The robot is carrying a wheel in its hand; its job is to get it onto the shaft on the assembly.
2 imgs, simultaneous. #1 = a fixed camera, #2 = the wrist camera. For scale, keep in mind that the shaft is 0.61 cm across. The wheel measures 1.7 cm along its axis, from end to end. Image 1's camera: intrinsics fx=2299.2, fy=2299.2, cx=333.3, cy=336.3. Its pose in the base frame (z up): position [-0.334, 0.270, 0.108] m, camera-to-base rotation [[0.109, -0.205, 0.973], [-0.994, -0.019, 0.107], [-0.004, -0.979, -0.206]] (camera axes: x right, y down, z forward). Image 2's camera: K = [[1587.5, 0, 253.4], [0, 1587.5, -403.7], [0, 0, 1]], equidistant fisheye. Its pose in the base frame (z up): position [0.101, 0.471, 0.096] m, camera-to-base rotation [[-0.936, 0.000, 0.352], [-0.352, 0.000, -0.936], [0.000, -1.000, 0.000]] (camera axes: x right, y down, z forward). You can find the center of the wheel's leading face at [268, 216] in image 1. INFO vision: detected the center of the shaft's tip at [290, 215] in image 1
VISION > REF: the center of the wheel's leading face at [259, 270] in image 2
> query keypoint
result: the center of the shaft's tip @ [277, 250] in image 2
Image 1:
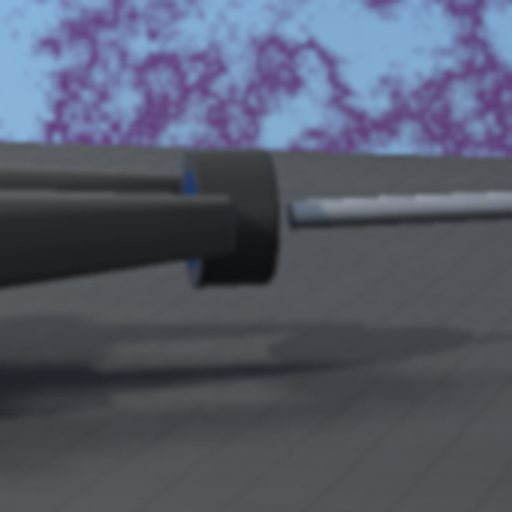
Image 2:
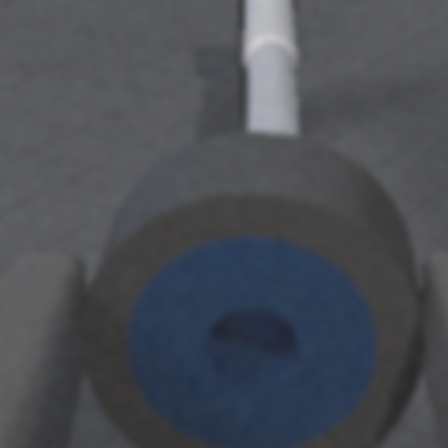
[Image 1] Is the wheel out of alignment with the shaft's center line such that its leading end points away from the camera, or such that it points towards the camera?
towards
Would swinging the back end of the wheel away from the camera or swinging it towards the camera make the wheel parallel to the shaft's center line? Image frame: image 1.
towards
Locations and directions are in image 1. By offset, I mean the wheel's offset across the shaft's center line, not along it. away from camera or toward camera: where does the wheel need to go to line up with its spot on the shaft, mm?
toward camera, 2 mm
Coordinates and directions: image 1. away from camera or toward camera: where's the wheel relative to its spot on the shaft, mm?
away from camera, 2 mm
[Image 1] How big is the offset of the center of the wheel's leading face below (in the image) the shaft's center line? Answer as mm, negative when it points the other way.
0
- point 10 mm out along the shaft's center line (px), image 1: [245, 217]
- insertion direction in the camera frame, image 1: [0.97, -0.05, 0.24]
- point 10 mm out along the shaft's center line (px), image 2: [279, 292]
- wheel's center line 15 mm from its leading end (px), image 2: [252, 339]
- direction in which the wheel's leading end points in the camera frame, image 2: [0.04, 0.00, 1.00]
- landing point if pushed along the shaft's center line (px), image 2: [259, 252]
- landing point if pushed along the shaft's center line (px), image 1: [288, 215]
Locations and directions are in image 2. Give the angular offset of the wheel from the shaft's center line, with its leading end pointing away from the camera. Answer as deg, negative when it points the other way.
0
